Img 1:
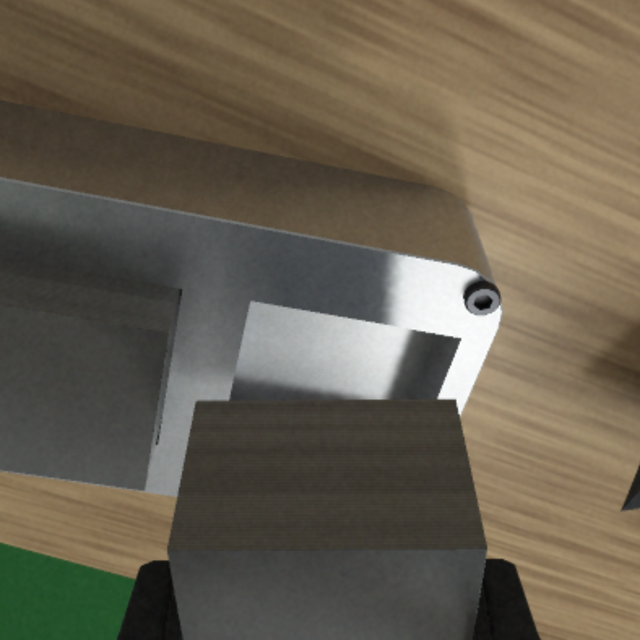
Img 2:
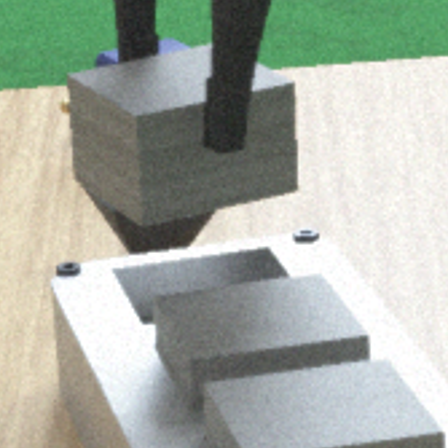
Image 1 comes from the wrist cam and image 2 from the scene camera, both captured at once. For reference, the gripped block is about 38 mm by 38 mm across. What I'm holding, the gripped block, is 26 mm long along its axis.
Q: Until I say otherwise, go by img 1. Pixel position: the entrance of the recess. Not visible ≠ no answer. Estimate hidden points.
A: [333, 399]

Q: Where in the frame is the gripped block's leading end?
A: [326, 488]

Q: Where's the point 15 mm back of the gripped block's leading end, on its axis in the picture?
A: [327, 571]

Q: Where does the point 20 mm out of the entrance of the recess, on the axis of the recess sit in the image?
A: [335, 481]

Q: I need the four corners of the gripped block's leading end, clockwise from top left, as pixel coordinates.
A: [195, 400], [456, 398], [437, 563], [216, 564]

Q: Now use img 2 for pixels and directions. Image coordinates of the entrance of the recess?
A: [207, 284]

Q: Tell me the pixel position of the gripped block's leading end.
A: [183, 185]

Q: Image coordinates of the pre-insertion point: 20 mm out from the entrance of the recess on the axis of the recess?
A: [203, 204]

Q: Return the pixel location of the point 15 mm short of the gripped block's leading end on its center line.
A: [180, 123]

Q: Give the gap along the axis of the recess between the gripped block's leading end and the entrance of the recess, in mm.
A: 26.1 mm

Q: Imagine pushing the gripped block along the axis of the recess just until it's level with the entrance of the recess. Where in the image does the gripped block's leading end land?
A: [189, 291]

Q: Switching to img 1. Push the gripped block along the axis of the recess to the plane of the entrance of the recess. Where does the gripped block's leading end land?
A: [324, 378]

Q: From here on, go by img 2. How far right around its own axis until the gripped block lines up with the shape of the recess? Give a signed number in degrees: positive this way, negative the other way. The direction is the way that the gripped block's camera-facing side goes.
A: -13

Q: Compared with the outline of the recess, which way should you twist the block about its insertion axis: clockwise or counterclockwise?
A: Twist it clockwise.

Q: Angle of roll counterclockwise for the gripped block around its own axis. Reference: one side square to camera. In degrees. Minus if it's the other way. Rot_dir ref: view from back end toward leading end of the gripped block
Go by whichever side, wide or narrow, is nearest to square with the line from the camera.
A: 25

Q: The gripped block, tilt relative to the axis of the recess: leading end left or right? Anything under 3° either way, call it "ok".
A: ok

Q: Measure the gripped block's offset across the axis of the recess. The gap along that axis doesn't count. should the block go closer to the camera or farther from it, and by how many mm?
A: farther from the camera, 3.7 mm

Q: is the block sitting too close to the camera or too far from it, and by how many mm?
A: too close to the camera, 3.7 mm
